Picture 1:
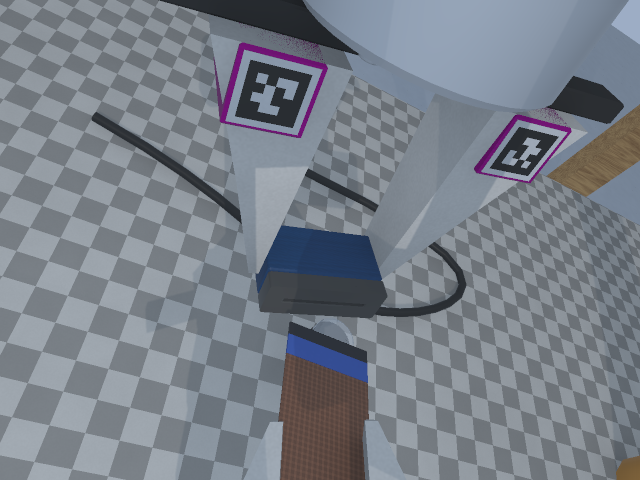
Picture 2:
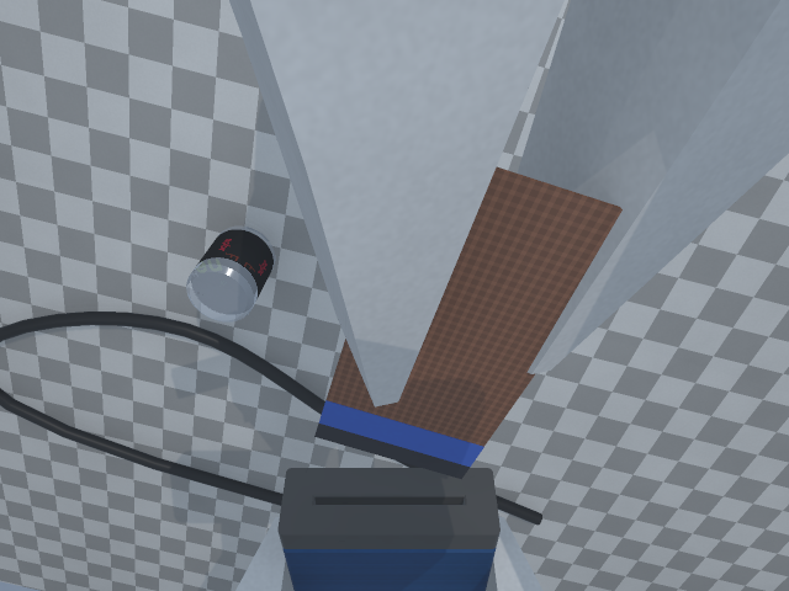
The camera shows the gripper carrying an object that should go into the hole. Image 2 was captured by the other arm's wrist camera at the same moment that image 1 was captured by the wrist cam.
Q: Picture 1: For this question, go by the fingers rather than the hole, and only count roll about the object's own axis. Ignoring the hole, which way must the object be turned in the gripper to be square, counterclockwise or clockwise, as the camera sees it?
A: It must be turned counterclockwise in the gripper.
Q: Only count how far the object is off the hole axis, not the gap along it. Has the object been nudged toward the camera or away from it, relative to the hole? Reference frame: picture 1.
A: Away from it
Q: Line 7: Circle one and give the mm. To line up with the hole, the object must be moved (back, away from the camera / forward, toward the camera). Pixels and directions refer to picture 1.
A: Forward, toward the camera, 1.8 mm
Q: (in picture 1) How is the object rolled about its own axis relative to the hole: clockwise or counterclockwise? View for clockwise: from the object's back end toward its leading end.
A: Clockwise
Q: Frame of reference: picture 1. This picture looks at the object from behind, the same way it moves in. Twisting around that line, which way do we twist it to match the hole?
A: Counterclockwise.
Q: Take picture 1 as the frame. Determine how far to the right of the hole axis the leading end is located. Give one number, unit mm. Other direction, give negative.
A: -0.9
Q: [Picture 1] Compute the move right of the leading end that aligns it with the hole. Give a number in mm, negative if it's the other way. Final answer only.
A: 0.9
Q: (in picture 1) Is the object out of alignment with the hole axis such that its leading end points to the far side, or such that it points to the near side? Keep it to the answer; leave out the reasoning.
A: Far side
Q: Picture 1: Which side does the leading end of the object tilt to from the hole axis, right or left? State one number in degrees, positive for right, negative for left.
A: 11
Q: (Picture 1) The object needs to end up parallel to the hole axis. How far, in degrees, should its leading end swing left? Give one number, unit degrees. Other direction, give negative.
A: 11
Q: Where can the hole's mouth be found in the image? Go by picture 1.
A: (325, 303)
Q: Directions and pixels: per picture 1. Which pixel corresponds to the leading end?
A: (329, 337)
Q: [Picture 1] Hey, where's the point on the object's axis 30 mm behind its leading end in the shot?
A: (325, 443)
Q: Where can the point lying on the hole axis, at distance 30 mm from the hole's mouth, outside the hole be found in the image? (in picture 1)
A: (347, 405)
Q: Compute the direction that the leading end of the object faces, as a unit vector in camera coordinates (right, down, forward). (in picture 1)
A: [0.04, -0.65, 0.76]
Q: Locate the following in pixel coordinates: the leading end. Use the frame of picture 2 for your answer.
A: (388, 456)
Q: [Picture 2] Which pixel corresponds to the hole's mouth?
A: (389, 499)
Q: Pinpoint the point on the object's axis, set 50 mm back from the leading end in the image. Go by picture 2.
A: (512, 210)
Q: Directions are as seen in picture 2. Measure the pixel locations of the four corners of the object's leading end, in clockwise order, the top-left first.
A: (317, 433), (459, 475), (459, 478), (316, 437)
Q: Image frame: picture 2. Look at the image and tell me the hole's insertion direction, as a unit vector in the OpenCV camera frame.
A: [0.00, 0.73, 0.68]
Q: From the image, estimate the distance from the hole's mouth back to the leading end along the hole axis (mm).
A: 9.7 mm
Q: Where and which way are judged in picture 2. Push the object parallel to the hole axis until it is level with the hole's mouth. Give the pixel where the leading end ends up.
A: (389, 488)
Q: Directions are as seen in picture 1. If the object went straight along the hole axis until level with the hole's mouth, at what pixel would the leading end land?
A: (322, 307)
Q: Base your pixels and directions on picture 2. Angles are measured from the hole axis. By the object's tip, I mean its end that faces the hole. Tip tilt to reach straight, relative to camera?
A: 4° toward the camera.
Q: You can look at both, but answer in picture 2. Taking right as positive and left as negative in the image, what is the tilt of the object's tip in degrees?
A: -15°
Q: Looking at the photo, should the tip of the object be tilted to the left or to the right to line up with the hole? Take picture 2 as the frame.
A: To the right.
